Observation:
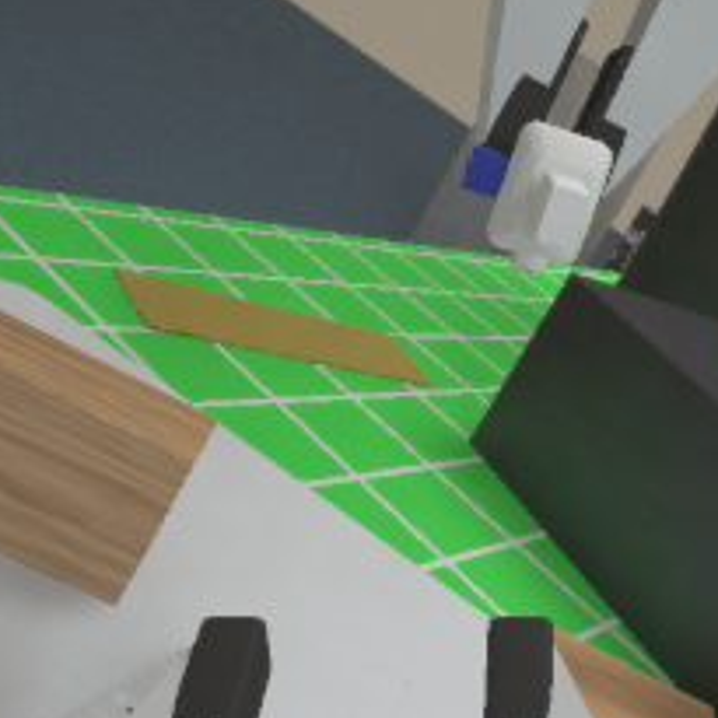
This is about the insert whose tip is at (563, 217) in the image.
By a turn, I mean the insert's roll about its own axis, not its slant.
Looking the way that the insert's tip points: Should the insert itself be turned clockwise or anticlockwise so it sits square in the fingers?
anticlockwise
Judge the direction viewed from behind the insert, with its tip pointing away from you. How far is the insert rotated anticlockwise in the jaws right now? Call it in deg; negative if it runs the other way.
-10
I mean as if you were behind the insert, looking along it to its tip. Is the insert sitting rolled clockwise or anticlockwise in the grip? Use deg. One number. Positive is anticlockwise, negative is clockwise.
-10
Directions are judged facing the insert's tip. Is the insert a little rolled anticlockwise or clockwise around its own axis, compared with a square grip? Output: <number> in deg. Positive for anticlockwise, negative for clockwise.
10
